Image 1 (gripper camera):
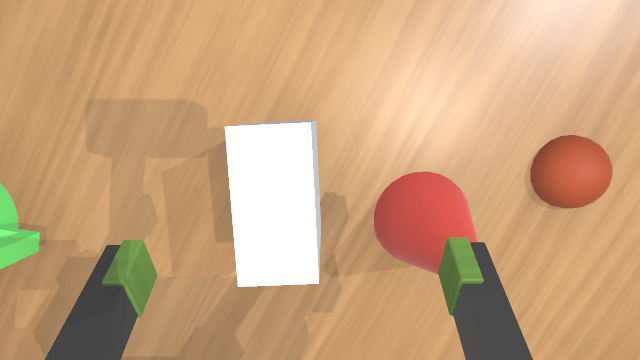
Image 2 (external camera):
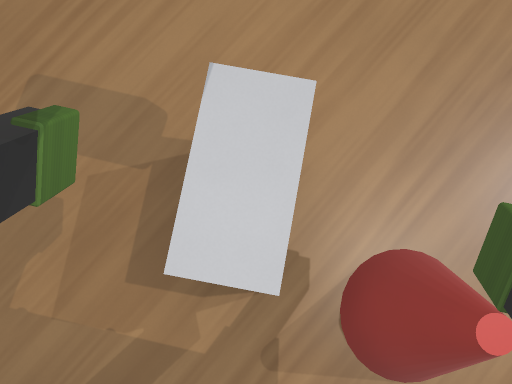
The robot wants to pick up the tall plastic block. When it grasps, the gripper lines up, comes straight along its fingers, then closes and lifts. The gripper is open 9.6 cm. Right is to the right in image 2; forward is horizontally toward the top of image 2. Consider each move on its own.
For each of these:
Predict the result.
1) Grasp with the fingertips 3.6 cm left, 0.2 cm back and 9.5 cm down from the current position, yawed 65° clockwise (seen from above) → It slips out as the fingers close.
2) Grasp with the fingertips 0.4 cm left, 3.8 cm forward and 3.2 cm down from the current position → It's held firmly, and lifts cleanly.
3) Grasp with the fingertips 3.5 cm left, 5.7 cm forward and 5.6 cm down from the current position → A finger hits the tall plastic block on the way in.
